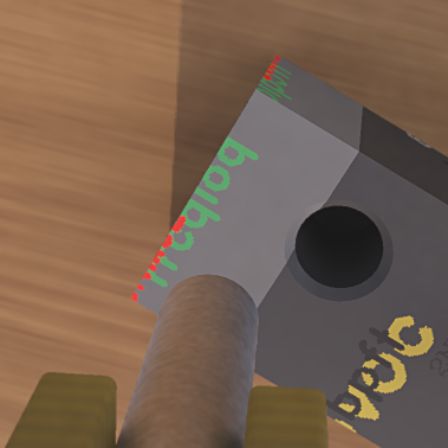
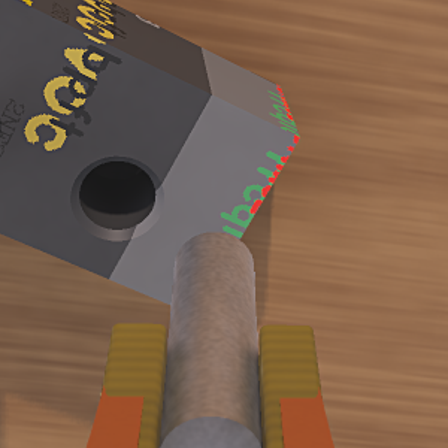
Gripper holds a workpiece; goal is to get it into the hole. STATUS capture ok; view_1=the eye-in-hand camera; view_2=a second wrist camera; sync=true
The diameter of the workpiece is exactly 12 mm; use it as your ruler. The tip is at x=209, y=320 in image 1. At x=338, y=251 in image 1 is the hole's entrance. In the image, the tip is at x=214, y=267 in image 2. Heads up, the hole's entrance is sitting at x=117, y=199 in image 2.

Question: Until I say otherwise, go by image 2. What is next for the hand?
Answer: Swing the workpiece's back end 5° right, pivoting on its tip. Shift the workpiece 14 mm left and 1 mm towards the camera. Then slide it straight in.
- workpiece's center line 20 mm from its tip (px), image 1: x=189, y=417
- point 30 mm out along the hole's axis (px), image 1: x=326, y=357
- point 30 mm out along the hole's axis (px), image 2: x=117, y=285
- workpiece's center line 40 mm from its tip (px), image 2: x=211, y=427
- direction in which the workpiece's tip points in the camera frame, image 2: [-0.04, -0.41, 0.91]
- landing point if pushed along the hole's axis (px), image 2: x=202, y=198
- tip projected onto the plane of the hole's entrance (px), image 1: x=240, y=240

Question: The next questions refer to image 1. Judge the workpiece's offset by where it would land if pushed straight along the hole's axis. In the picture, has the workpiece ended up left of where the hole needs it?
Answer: Yes

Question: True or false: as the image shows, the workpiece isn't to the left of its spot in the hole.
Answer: False
